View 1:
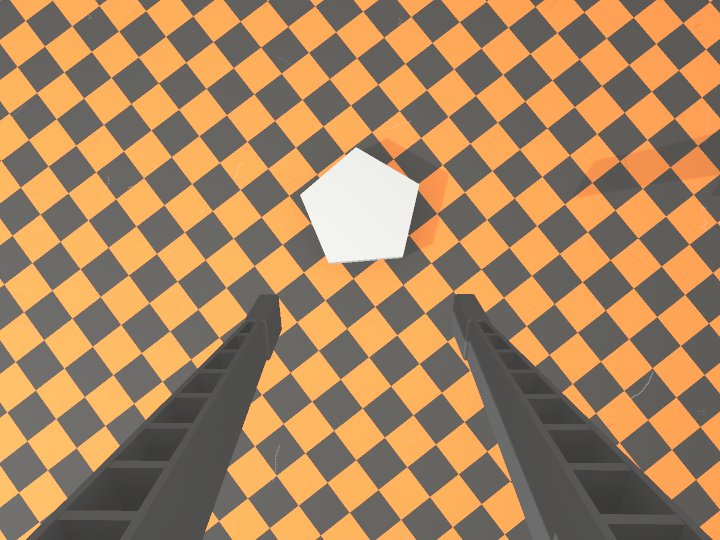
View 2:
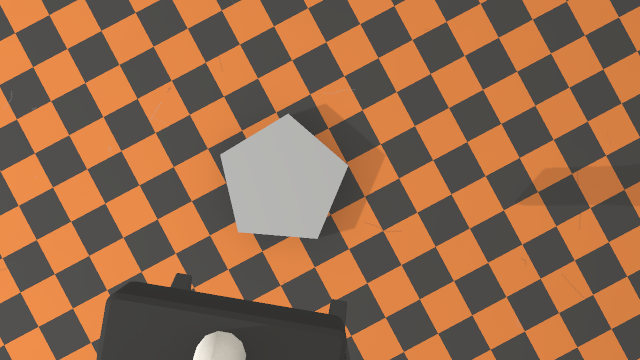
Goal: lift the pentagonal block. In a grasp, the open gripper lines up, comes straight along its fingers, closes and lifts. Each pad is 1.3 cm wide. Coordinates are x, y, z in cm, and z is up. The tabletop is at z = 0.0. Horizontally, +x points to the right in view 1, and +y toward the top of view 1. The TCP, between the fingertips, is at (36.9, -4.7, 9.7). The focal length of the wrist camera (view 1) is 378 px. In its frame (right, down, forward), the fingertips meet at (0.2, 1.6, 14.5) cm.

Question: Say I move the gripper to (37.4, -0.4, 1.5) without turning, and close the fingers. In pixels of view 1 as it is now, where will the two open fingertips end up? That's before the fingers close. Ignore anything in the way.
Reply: (320, 232) and (429, 232)

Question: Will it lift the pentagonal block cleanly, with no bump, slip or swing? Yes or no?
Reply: No
